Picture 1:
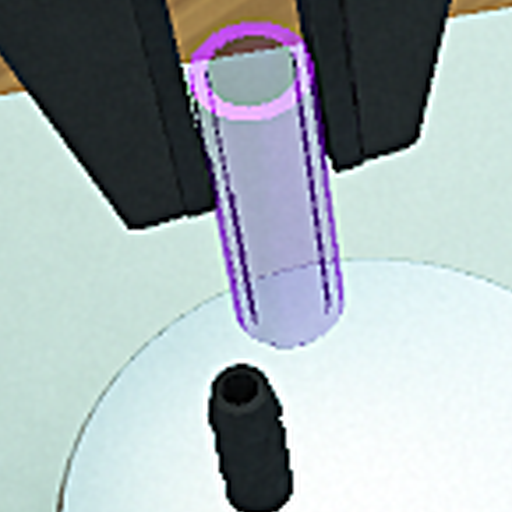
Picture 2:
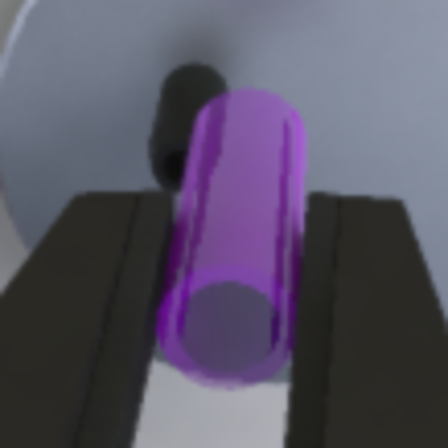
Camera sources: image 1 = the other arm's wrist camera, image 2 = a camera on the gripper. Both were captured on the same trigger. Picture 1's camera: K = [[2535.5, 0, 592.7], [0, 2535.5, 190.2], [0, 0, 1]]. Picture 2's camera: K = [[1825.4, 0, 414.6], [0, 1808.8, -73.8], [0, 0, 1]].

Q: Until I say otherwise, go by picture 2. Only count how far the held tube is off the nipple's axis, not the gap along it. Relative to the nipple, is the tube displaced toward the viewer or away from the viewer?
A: Toward the viewer
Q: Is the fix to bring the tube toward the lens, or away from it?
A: Away from the lens, 5.0 mm.
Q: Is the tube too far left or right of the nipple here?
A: right
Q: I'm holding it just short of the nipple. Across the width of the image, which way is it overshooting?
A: To the right.
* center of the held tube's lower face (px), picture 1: (289, 302)
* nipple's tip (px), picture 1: (239, 388)
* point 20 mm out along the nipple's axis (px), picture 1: (211, 249)
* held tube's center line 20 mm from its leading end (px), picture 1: (265, 156)
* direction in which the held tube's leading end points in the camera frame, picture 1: [-0.01, 0.59, 0.81]
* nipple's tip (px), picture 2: (180, 167)
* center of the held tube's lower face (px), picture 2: (249, 139)
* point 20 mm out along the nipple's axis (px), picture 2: (158, 282)
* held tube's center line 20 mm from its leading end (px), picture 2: (236, 253)
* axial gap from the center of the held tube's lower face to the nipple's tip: 3.8 mm
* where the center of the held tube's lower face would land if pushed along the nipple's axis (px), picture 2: (251, 120)
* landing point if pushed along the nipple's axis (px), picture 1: (293, 327)
